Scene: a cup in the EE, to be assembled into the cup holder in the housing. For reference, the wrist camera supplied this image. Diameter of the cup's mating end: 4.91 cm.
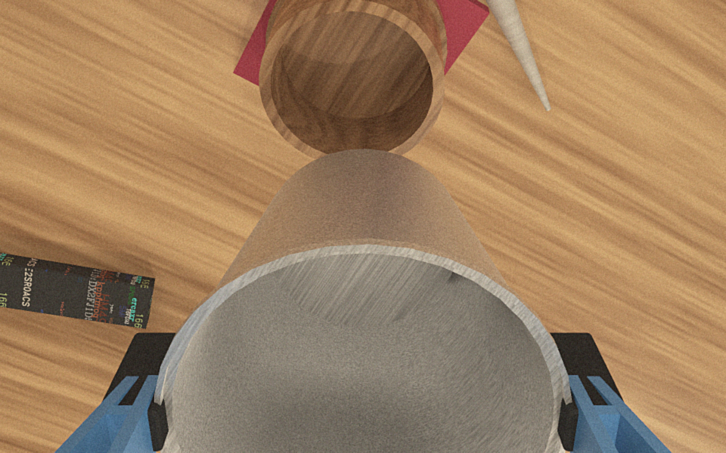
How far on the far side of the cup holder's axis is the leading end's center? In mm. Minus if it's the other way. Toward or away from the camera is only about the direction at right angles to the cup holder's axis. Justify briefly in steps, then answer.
Leading end at (363, 243), cup holder at (351, 89)
Gap along the axis ≈ 73.5 mm
Pushed straight in, it lands at (372, 99)
Its miss has a component of 7.8 px further from the camera
Scale that way ≈ 2.78 px/mm
Offset = 7.8 / 2.78 = 2.8 mm
Final answer: +2.8
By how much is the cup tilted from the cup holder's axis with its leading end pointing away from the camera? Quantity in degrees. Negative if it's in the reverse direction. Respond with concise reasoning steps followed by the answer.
If it were straight, the cup would be seen about 39° from end-on
It's seen about 27° from end-on
Its tail end leans 39 - 27 = 12° nearer to the camera, so its leading end points further from the camera
Final answer: +12
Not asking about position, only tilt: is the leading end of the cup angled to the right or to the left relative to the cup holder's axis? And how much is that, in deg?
1° left
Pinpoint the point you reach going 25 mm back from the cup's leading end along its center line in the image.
(363, 295)
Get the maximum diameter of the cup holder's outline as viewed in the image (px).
163
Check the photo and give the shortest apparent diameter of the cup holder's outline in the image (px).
145
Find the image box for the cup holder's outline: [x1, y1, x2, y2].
[270, 11, 432, 157]
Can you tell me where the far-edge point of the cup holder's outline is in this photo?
(346, 157)
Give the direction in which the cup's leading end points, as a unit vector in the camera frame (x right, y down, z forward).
[0.00, -0.43, 0.90]
